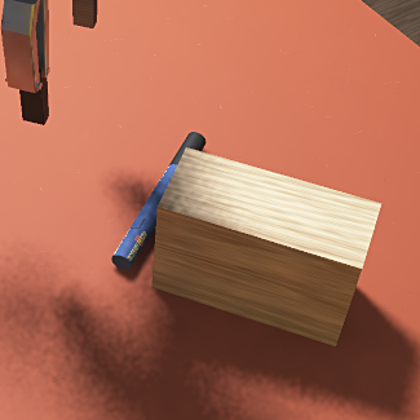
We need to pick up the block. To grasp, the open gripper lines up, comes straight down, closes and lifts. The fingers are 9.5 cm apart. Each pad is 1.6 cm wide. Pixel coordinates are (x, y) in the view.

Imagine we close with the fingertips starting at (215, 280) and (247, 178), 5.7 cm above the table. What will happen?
It's held firmly, and lifts cleanly.
